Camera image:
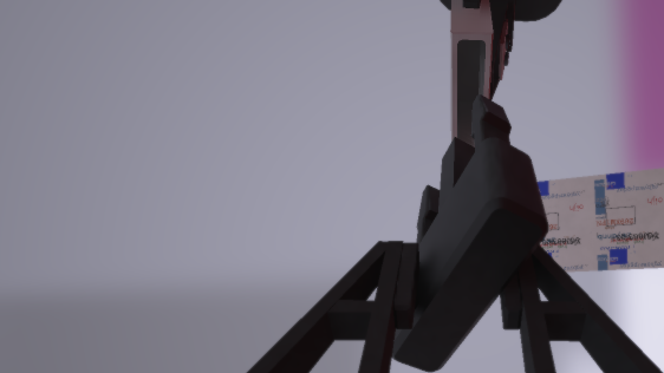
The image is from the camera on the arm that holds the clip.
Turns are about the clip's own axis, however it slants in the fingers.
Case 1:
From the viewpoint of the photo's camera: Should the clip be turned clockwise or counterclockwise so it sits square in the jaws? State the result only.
Counterclockwise

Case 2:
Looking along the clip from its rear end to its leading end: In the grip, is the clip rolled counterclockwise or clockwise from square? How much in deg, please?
Clockwise, 28°

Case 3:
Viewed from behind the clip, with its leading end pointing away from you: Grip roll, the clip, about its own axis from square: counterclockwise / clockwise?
Clockwise
